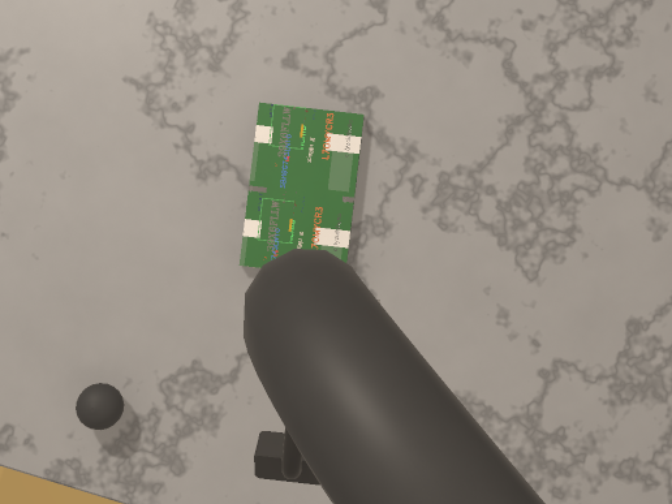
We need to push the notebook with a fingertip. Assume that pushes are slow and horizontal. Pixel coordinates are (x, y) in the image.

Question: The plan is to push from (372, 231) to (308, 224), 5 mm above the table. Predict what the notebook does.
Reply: It slides, and turns clockwise by about 20° (seen from above).
